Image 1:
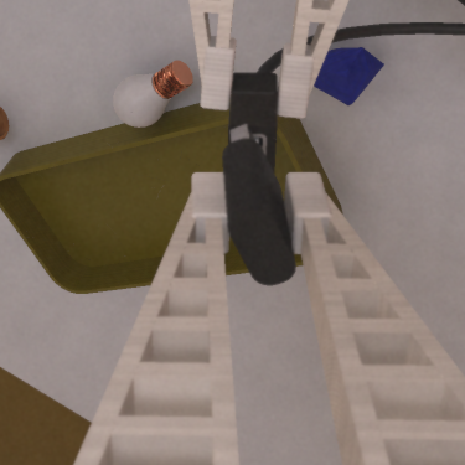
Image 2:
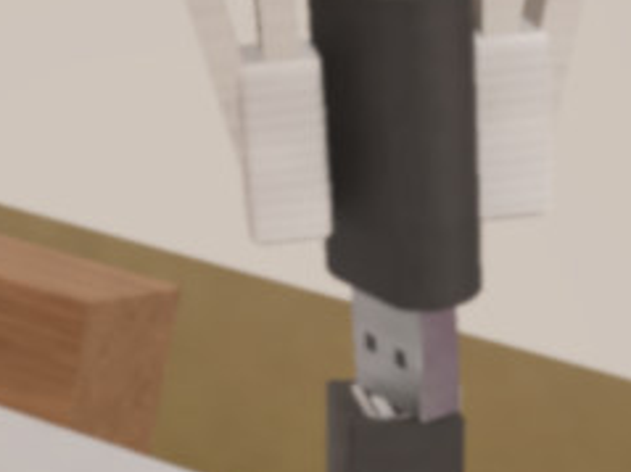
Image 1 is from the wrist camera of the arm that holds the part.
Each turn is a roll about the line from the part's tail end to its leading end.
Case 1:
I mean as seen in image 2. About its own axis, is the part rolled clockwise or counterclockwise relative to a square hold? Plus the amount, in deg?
Counterclockwise, 25°

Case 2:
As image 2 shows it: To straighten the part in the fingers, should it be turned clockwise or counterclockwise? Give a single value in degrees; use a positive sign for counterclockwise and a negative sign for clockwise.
-25
